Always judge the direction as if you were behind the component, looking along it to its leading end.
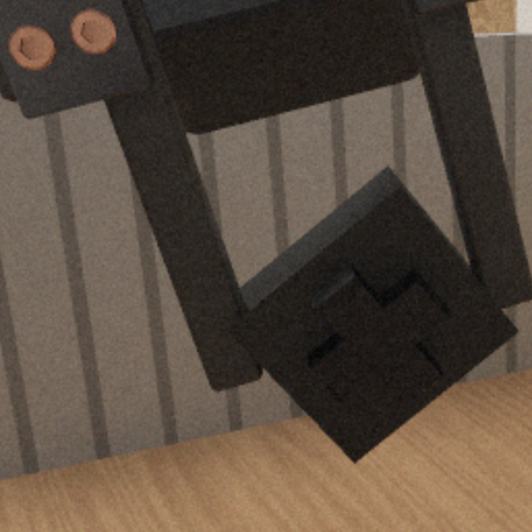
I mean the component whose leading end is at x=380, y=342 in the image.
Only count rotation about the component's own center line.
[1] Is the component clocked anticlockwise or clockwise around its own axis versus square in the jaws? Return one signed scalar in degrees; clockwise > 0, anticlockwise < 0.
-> 23.8
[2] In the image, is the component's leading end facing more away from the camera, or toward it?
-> Toward
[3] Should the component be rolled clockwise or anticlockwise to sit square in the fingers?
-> Anticlockwise
